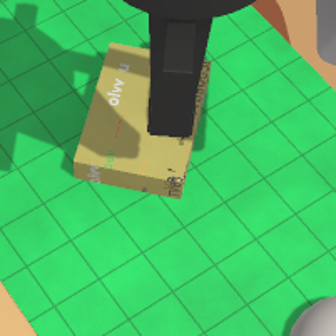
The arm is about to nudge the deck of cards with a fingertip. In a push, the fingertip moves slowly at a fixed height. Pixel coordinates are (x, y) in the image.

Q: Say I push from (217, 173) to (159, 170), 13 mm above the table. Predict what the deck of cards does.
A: It slides, and turns clockwise by about 25° (seen from above).

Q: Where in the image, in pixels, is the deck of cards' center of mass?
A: (144, 118)
